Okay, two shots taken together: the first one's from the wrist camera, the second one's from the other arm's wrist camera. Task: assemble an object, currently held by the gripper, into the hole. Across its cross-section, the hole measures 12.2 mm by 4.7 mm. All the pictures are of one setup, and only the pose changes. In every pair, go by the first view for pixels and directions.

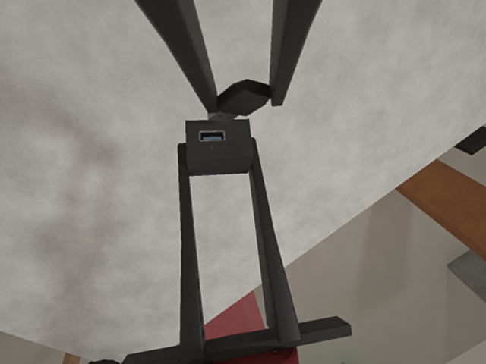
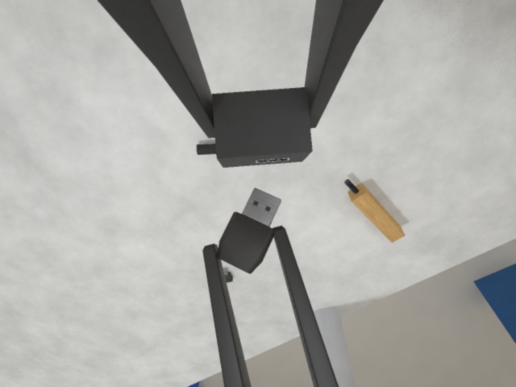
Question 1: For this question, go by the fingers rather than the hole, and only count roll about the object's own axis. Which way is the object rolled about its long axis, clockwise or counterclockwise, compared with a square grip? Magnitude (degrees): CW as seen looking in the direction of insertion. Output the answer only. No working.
3 deg counterclockwise
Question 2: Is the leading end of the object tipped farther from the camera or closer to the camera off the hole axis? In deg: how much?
5 deg farther
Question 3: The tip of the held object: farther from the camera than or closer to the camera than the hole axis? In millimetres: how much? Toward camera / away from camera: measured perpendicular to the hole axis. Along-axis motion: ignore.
3 mm farther
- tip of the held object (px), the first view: [217, 116]

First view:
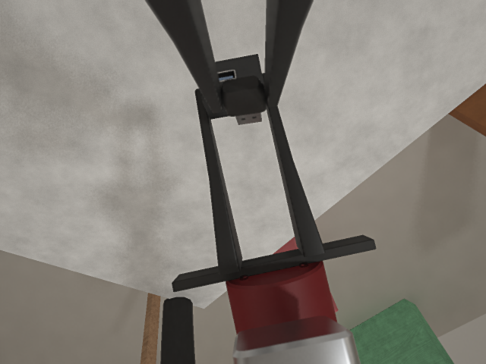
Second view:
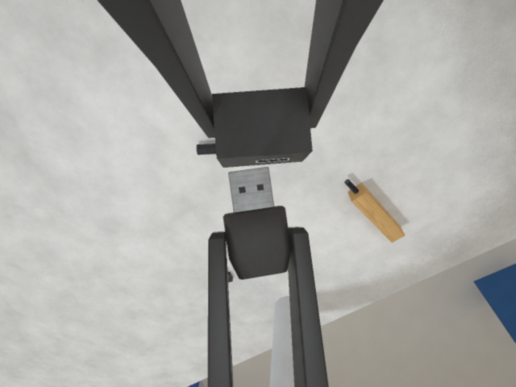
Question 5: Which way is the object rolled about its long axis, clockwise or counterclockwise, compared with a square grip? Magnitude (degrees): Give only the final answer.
0 deg
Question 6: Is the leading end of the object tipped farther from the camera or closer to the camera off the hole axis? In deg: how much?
4 deg closer
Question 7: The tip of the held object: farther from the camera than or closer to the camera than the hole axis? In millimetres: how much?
31 mm closer
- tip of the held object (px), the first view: [249, 119]

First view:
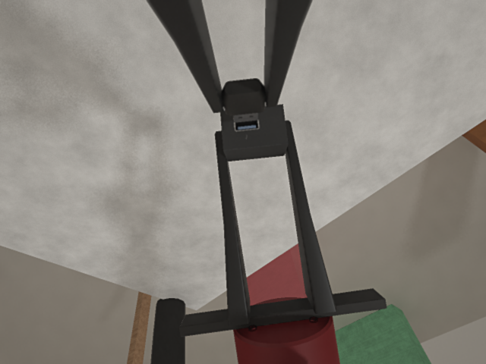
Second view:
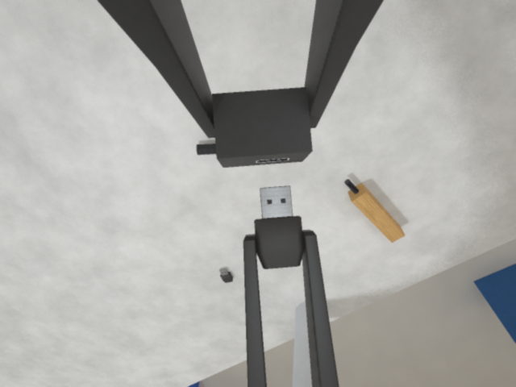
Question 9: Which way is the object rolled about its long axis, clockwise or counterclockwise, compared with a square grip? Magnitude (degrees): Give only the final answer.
0 deg
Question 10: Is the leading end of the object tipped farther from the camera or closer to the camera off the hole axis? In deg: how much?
0 deg
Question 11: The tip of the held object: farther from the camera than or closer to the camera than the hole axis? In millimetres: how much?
0 mm
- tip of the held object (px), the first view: [245, 117]

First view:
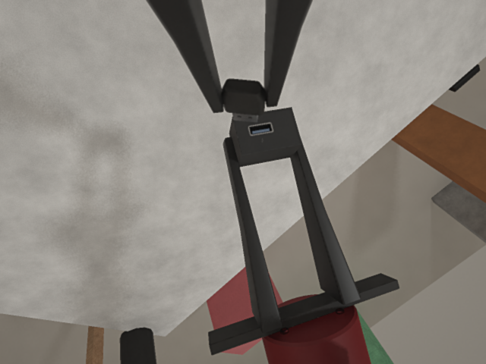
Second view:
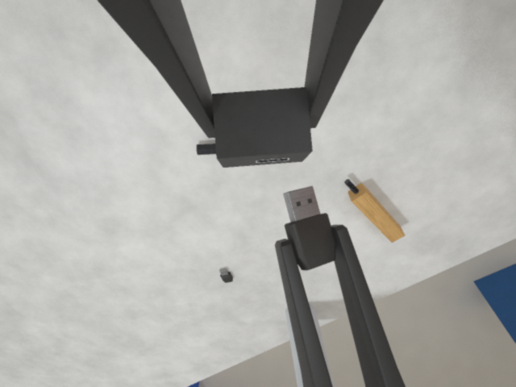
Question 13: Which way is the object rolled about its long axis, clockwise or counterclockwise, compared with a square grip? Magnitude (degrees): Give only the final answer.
13 deg clockwise
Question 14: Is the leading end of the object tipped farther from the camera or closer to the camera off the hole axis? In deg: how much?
6 deg farther
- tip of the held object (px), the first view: [245, 117]

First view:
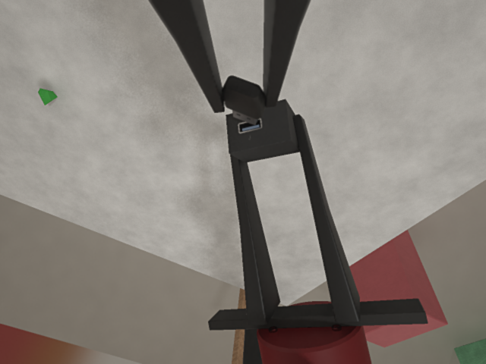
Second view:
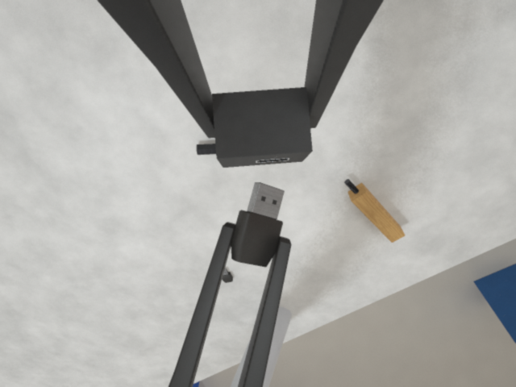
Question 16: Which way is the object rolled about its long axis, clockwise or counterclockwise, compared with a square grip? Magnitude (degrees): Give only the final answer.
29 deg clockwise
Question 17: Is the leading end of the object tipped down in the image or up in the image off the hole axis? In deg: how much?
1 deg down
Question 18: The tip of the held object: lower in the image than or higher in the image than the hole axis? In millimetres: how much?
1 mm higher
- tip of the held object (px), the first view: [245, 117]

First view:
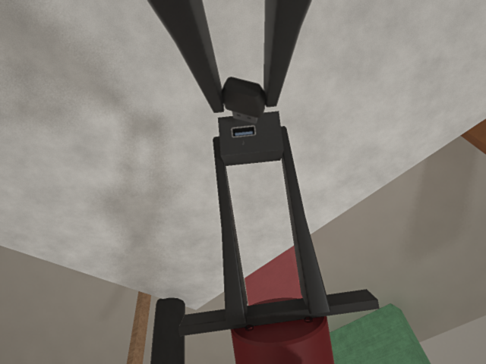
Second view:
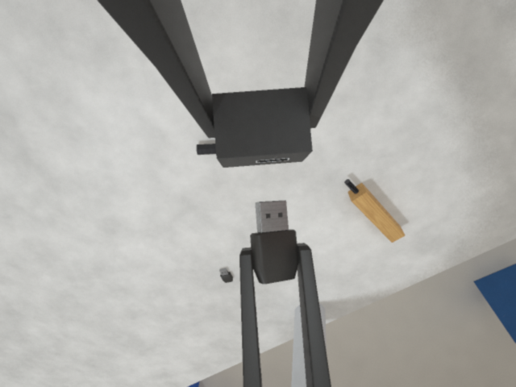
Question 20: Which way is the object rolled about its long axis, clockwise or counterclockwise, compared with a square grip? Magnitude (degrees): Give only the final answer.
22 deg clockwise
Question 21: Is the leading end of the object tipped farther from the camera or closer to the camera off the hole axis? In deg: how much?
0 deg
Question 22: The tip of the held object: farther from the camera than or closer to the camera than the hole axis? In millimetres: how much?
2 mm farther
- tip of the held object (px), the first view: [245, 117]
